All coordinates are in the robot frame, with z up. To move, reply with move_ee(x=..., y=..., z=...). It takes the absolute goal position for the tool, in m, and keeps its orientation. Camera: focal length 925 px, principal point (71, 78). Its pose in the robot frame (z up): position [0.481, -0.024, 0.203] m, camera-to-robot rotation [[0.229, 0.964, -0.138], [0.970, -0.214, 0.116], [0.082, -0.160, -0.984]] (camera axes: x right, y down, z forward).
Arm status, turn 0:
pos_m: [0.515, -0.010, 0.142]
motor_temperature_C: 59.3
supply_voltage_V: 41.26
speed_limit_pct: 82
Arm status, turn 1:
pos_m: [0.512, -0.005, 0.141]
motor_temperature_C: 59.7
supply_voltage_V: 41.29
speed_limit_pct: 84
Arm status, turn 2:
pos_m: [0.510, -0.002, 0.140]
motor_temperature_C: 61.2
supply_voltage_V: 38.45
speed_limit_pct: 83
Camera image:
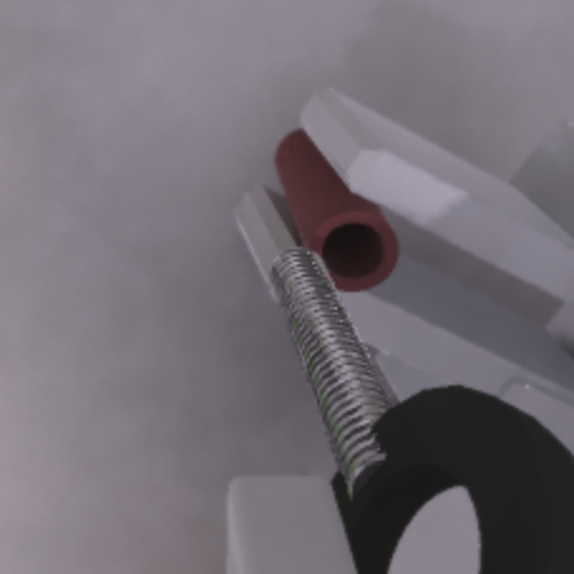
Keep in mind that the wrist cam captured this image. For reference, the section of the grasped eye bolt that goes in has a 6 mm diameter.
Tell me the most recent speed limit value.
83%
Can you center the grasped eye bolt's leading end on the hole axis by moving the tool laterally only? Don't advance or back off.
move_ee(x=0.511, y=0.004, z=0.141)
